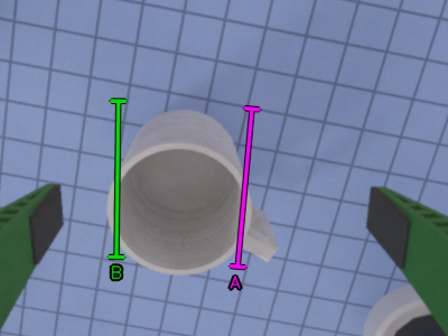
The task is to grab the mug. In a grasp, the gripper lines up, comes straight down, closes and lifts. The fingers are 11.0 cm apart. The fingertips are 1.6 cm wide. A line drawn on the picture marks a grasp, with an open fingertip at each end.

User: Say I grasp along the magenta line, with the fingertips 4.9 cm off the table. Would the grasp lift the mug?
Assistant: Yes.
